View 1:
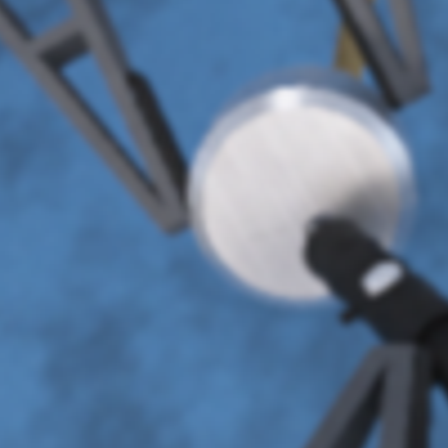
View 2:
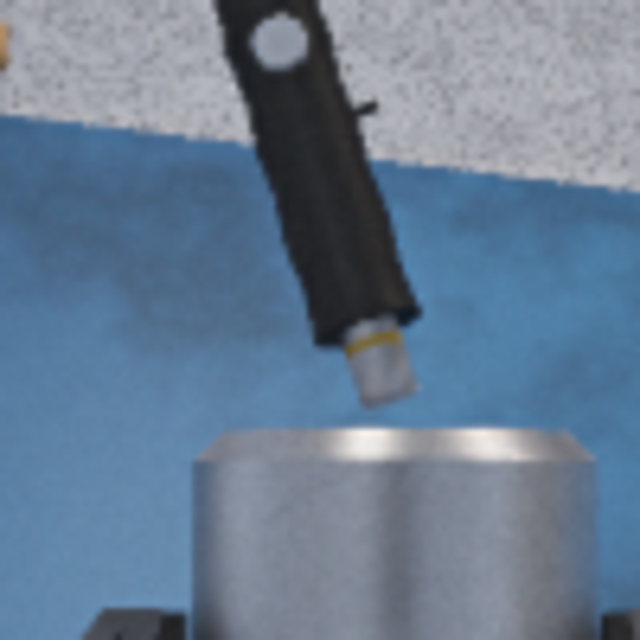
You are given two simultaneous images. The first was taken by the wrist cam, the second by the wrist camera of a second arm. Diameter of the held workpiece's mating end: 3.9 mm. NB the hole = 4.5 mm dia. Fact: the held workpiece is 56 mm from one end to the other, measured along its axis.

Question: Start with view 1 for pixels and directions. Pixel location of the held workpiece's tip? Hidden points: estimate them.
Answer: (321, 237)
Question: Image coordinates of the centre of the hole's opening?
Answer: (324, 231)
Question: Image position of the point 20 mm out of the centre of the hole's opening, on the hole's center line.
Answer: (318, 287)
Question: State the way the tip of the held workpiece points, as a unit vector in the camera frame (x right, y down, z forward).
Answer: [-0.36, -0.17, 0.92]
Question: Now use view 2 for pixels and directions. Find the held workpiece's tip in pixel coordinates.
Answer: (390, 397)
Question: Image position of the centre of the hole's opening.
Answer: (385, 435)
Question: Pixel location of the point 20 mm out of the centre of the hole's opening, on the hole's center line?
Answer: (385, 133)
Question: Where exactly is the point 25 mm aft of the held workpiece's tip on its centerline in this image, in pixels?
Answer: (282, 58)
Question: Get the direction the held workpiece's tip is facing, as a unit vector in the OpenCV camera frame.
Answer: [0.29, 0.91, -0.30]
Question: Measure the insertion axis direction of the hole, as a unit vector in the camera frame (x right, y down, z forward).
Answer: [0.00, 0.99, -0.13]
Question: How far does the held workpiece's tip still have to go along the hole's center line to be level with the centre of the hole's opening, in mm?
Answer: 2.4 mm
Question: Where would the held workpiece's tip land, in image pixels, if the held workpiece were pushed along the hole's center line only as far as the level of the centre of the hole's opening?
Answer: (390, 434)
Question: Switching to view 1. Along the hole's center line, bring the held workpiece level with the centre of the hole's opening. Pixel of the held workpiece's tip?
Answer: (321, 231)
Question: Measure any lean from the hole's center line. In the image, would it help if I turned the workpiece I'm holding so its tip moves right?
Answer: Yes
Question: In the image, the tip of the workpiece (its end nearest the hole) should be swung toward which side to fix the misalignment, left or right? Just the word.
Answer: right
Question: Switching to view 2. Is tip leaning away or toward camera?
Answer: toward
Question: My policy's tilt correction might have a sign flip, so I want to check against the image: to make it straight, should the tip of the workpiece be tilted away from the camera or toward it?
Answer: The tip should be tilted away from the camera.
